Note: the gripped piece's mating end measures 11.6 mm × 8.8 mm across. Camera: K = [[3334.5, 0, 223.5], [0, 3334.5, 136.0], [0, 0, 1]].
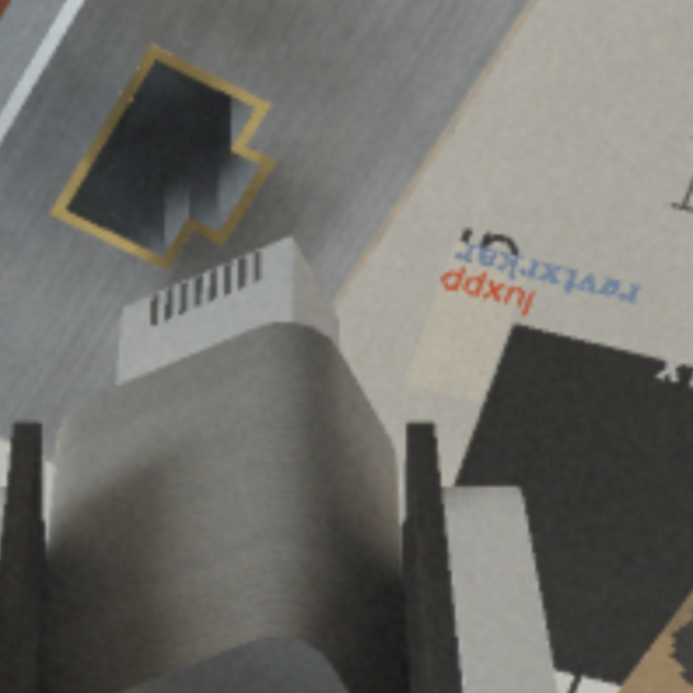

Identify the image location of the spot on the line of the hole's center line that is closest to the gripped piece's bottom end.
[157, 202]
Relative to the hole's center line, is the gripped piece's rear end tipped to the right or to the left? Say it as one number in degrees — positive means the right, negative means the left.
-0.7
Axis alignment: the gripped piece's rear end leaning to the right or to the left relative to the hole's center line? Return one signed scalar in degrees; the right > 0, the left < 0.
-0.7
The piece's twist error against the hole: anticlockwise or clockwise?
The twist error is clockwise.
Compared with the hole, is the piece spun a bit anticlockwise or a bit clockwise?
clockwise
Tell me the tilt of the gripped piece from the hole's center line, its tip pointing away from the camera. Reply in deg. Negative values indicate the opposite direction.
-1.3
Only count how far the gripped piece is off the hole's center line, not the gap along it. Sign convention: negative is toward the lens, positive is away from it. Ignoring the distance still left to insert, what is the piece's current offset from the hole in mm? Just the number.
8
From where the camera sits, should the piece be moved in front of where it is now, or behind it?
in front
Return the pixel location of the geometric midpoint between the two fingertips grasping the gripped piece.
[224, 574]
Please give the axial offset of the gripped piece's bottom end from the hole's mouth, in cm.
0.6
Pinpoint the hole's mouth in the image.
[159, 159]
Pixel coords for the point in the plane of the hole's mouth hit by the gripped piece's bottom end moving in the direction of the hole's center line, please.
[230, 266]
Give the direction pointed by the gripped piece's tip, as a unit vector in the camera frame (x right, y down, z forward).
[0.01, -0.48, 0.88]
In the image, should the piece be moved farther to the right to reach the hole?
No
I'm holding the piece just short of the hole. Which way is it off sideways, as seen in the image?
Right.
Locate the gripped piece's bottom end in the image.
[230, 311]
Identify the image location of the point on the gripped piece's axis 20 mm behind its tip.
[226, 497]
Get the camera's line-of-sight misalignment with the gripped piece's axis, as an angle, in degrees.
31.6
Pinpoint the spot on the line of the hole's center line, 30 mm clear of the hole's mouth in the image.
[149, 417]
